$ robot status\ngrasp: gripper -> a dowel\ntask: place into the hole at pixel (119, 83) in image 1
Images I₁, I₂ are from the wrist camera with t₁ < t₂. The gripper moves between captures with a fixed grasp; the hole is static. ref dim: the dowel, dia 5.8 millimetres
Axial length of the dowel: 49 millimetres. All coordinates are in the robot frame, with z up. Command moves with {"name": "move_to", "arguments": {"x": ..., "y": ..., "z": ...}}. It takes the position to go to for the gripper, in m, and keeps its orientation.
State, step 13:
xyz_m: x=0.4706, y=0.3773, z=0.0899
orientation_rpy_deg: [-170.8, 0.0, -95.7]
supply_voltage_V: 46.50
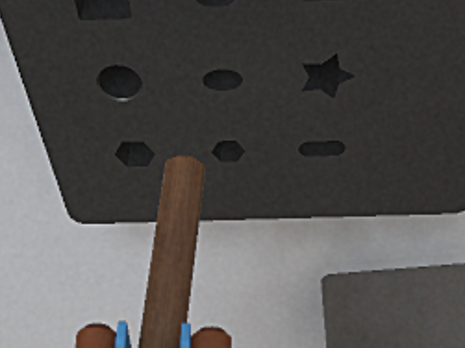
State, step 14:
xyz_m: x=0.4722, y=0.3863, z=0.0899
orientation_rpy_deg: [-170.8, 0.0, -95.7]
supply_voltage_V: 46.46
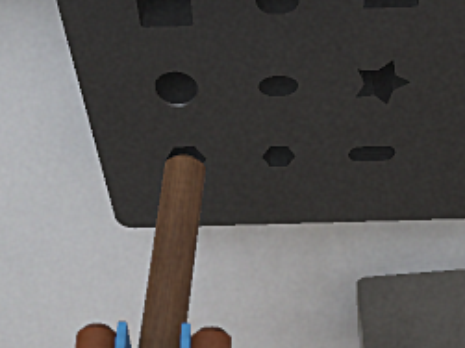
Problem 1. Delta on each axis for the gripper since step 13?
x=0.0016, y=0.0090, z=0.0000
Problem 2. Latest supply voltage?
46.46 V
